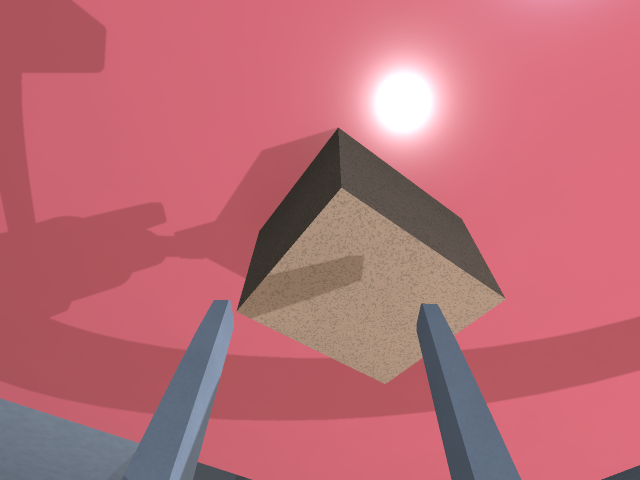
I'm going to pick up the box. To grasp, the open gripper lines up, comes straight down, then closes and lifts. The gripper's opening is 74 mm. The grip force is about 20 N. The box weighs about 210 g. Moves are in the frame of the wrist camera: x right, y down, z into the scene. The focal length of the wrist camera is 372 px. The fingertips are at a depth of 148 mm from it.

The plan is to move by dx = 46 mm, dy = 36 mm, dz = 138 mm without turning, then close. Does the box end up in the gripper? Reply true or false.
false

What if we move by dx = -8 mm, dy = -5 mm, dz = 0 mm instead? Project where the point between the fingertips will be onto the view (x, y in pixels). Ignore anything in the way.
(305, 300)

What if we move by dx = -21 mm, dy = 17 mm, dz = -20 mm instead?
(264, 371)
